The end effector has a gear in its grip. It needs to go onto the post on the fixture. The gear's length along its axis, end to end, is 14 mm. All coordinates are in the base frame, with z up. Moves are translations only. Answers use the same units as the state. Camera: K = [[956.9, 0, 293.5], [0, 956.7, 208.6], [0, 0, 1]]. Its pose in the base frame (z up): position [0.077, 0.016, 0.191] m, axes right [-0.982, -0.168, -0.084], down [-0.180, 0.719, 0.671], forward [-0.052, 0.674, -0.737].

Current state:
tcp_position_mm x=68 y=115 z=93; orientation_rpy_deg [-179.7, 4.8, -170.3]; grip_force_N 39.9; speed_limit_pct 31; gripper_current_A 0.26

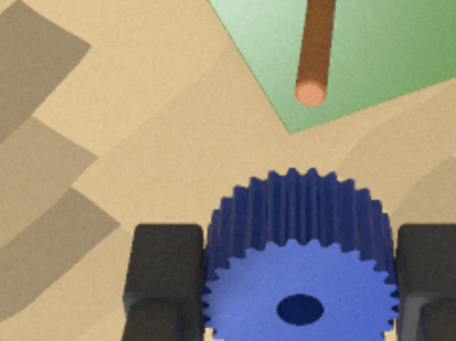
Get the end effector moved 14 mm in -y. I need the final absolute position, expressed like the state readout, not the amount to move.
x=68 y=101 z=93
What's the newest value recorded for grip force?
39.9 N
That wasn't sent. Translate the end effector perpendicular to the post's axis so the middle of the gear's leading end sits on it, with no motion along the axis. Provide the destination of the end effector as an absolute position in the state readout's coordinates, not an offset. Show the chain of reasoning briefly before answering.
Now at x=68 y=115 z=93
Move by x=1 y=5 z=0
x: 68 + 1 = 69
y: 115 + 5 = 120
z: 93 + 0 = 93
So: x=69 y=120 z=93
